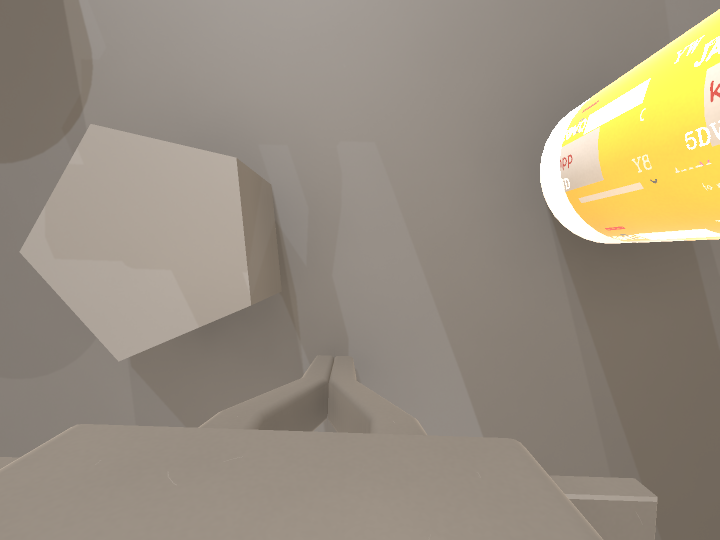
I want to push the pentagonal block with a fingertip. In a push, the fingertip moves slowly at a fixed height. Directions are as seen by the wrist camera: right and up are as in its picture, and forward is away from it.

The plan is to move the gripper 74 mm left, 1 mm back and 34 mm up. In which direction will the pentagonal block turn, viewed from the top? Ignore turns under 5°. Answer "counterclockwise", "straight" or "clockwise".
clockwise

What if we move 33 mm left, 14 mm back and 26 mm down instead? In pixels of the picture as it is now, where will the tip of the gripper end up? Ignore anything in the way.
(245, 453)

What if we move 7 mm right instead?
(349, 373)
